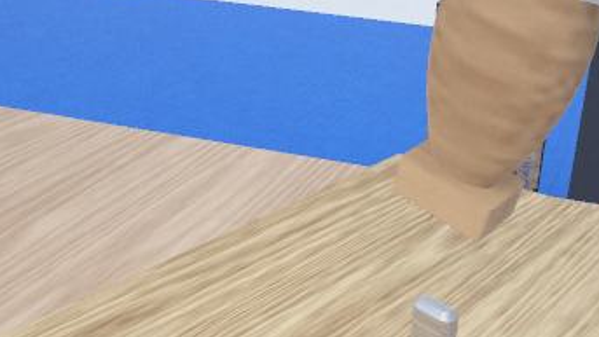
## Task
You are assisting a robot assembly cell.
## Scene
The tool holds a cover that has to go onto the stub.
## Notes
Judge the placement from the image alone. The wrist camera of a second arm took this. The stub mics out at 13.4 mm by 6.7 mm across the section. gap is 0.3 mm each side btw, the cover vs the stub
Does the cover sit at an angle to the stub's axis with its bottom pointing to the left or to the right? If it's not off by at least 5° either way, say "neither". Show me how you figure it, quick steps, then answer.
Bottom at (452, 201)
30 mm back along its center line: (492, 90)
If it were straight, that would be at (464, 75)
The difference has a component of 28.8 px to the right
At about 4.59 px/mm, that's 28.8 / 4.59 = 6.3 mm
Its rear end leans asin(6.3 / 30) = 12° that way, so its bottom points to the left
Final answer: left

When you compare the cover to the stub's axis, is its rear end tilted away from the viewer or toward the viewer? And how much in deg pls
11° toward

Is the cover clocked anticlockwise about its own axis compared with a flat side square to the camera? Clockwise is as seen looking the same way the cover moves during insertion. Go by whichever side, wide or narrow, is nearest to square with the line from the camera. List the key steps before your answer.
Across its bottom, its midline runs from (410, 176) to (496, 228)
Square to the camera, that would run from (403, 184) to (502, 219)
So it's rolled about 20° clockwise
Final answer: no

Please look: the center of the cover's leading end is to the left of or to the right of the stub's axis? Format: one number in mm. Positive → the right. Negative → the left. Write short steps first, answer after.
Bottom at (452, 201), stub at (436, 304)
Gap along the axis ≈ 27.4 mm
Pushed straight on, it lands at (442, 301)
Its miss has a component of 6.2 px to the right
Scale that way ≈ 3.92 px/mm
Offset = 6.2 / 3.92 = 1.6 mm
Final answer: +1.6

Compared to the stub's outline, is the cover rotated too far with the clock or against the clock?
against

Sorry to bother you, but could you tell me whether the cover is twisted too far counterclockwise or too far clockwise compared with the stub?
Counterclockwise

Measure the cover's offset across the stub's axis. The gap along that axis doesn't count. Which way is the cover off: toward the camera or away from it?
Away from the camera, 2.0 mm.

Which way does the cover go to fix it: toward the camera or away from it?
Toward the camera, 2.0 mm.

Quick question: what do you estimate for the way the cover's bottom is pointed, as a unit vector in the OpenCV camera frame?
[-0.24, 0.71, 0.66]
